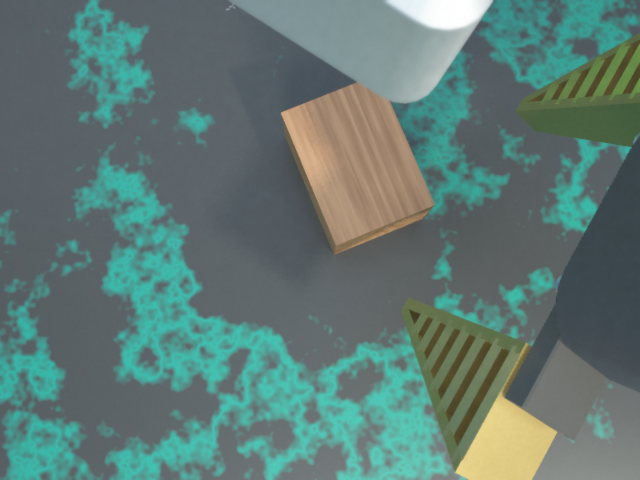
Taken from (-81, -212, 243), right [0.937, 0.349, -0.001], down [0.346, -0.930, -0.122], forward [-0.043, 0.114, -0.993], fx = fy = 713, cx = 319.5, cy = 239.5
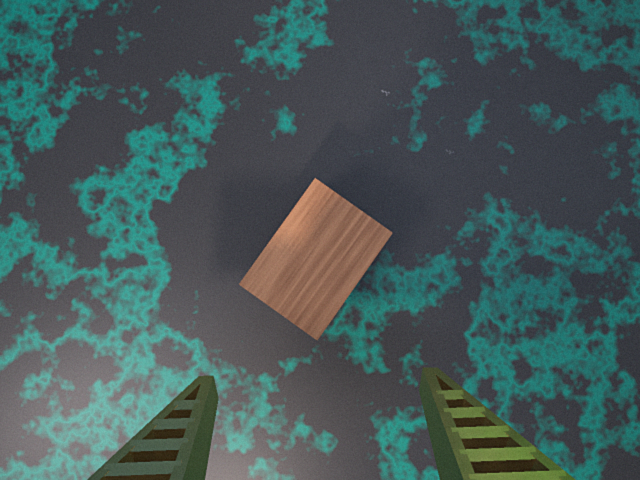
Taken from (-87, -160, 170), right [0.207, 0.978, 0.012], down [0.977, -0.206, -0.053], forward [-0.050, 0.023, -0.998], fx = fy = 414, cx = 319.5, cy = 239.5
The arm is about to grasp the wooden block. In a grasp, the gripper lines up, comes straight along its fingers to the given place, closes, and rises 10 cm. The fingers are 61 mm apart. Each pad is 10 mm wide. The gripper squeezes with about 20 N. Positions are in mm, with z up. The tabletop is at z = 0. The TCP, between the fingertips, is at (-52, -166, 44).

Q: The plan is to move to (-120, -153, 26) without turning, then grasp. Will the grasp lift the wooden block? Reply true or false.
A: false

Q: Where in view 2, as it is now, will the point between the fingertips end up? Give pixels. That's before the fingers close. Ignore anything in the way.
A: (314, 166)

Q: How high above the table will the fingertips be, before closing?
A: 26 mm
